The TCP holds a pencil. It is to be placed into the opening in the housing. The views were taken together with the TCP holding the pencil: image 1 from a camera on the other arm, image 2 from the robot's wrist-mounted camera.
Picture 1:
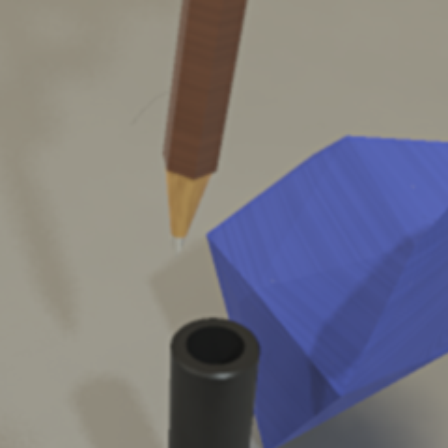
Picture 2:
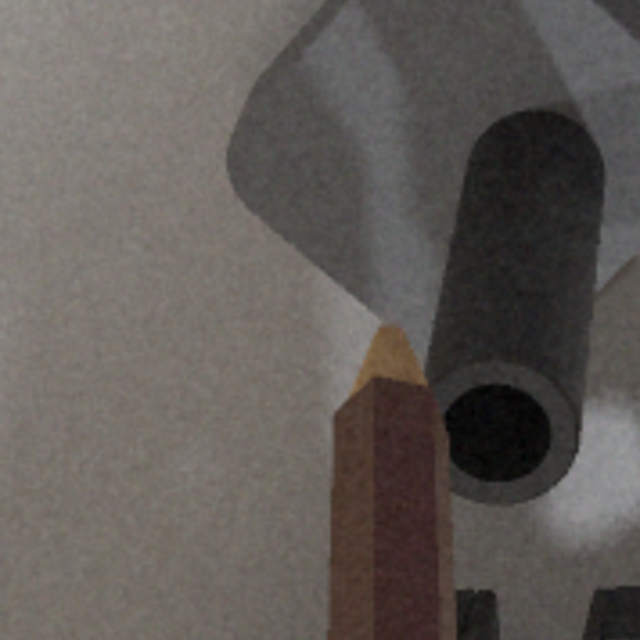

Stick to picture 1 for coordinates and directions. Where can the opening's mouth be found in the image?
(215, 345)

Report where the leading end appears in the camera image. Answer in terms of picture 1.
(175, 254)

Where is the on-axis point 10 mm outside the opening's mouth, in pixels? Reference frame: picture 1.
(218, 292)

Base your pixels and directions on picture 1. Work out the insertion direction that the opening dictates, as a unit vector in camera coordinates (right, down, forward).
[-0.04, 0.73, 0.68]

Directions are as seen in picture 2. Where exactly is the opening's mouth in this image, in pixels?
(496, 433)

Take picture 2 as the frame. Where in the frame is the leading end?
(390, 313)

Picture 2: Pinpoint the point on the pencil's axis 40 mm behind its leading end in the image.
(392, 602)

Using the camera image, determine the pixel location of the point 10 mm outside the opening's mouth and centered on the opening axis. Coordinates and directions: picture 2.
(487, 493)

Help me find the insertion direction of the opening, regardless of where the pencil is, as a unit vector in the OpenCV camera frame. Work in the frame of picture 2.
[0.11, -0.54, 0.83]

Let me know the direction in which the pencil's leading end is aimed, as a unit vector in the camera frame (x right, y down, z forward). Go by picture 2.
[0.00, -0.58, 0.81]

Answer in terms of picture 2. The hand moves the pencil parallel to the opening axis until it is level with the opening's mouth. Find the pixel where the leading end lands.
(398, 279)

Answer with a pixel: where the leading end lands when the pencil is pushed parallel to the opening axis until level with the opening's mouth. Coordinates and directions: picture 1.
(174, 286)

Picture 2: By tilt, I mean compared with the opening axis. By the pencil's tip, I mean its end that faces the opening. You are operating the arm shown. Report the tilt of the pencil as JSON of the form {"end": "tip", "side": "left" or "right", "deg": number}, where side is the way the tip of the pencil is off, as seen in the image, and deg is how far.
{"end": "tip", "side": "left", "deg": 6}

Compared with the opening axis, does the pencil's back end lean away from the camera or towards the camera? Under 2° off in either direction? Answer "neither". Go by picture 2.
neither

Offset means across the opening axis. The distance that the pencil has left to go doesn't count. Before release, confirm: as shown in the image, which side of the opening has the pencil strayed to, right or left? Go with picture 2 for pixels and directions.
Left

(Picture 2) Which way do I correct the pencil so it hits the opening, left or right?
right

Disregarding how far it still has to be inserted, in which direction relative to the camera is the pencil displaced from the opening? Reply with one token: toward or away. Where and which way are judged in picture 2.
toward

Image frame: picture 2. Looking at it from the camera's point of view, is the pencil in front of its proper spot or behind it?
front

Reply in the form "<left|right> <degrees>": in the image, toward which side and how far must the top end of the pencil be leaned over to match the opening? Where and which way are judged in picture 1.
left 6

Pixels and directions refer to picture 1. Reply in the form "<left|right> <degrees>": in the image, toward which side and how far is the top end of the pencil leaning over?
right 6
